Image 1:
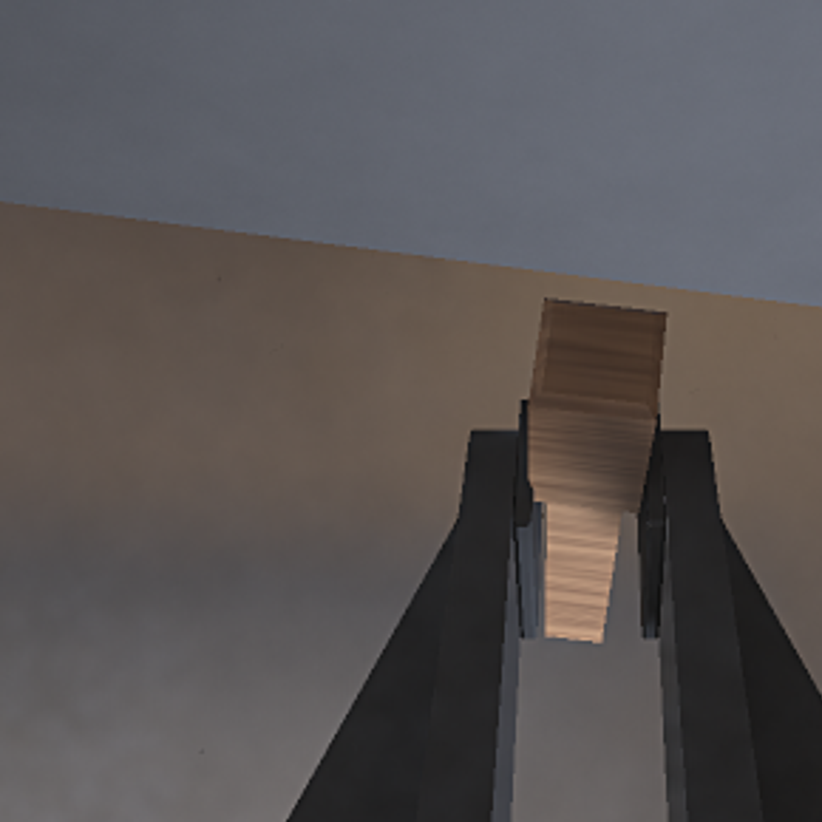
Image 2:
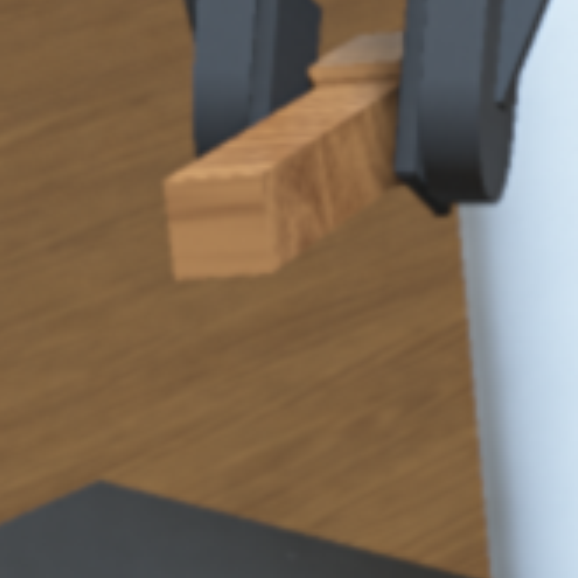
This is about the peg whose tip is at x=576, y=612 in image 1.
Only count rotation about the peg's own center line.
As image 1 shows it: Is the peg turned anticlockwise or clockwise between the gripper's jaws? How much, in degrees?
Clockwise, 6°

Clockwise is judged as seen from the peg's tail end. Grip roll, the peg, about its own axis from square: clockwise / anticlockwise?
Clockwise

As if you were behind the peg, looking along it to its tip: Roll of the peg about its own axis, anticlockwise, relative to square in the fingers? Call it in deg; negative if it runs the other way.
-6
